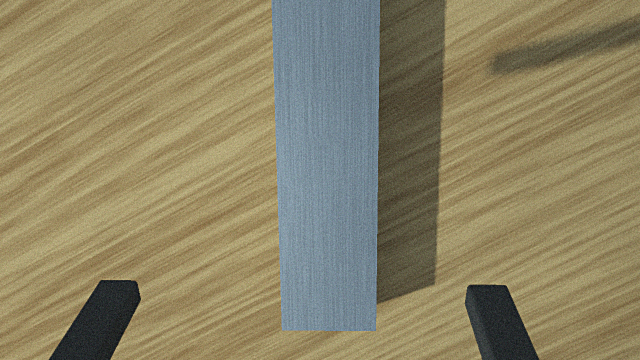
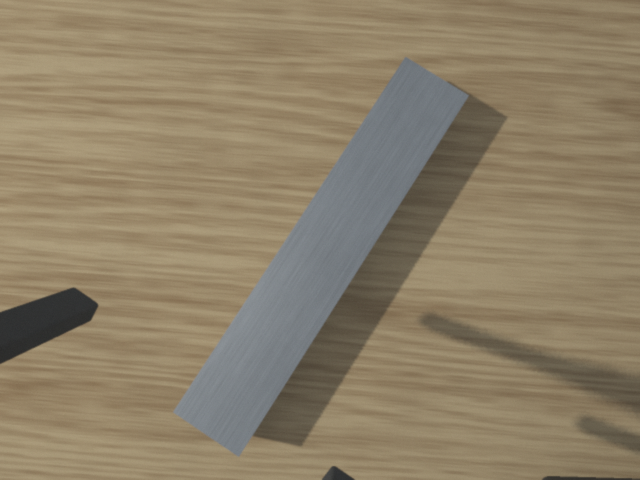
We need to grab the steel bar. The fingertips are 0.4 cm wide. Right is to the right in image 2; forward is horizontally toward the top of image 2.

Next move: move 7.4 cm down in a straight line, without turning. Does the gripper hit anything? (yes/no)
no
